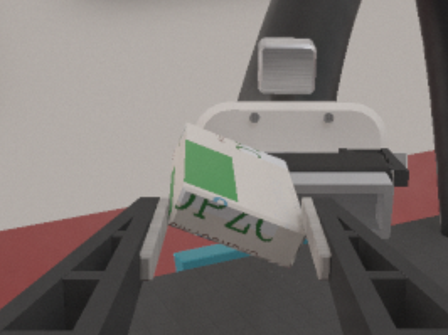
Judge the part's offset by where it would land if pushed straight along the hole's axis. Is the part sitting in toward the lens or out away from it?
in

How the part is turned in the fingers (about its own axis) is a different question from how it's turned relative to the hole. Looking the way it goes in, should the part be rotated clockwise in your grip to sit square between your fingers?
No

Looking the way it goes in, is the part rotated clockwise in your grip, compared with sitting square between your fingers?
Yes

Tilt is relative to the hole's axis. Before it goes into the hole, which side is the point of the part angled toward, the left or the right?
It's angled toward the left.

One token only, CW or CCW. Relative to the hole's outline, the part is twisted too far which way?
CW

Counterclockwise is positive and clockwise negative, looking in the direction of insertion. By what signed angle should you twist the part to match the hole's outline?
+23°

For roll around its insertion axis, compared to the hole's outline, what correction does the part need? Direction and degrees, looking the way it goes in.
Counterclockwise 23°

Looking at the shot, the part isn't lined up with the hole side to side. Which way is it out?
Left
